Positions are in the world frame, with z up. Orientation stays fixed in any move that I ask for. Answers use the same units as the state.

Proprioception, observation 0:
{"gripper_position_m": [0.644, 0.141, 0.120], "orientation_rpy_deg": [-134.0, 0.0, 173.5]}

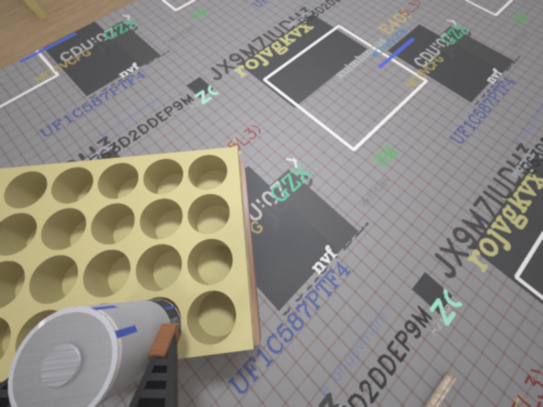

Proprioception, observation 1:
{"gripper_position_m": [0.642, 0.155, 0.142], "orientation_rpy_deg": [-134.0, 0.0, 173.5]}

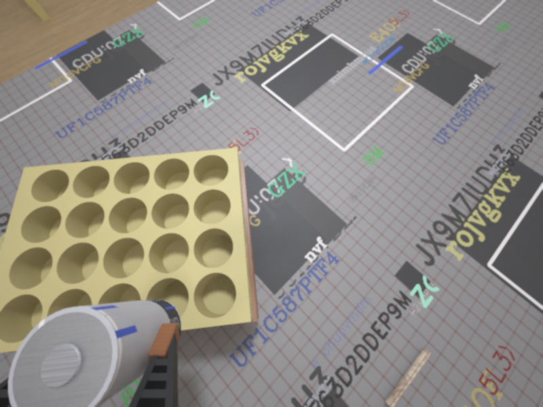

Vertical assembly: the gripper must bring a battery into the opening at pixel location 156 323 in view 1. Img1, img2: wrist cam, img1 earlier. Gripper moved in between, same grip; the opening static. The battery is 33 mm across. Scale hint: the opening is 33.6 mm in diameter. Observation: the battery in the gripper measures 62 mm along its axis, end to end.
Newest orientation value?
[-134.0, 0.0, 173.5]

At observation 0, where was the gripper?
[0.644, 0.141, 0.120]

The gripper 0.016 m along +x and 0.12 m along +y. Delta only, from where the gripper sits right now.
[0.016, 0.120, 0.000]
